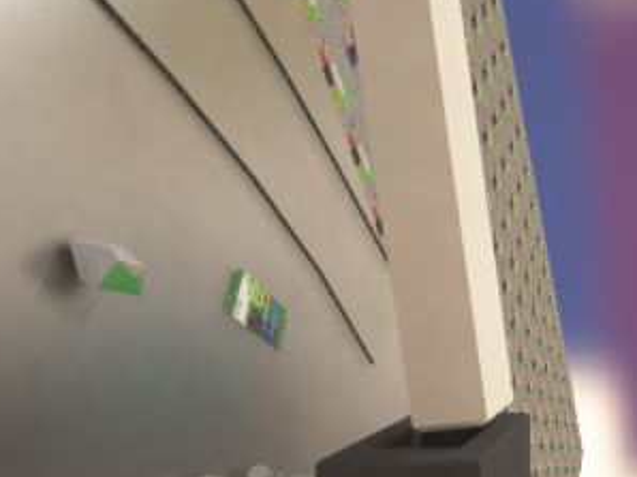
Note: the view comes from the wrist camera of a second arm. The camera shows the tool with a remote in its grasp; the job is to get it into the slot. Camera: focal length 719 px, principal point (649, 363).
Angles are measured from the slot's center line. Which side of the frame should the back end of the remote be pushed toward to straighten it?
Right
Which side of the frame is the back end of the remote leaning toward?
Left
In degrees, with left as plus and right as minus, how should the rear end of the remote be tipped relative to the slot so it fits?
-6°
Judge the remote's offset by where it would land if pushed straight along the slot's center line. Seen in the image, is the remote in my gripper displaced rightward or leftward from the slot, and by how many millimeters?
Rightward, 7.3 mm
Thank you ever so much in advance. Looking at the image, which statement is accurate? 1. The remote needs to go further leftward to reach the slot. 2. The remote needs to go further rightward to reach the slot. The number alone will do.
1
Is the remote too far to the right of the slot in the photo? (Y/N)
Y
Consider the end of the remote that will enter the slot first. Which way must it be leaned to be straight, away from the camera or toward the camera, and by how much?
Away from the camera, 2°
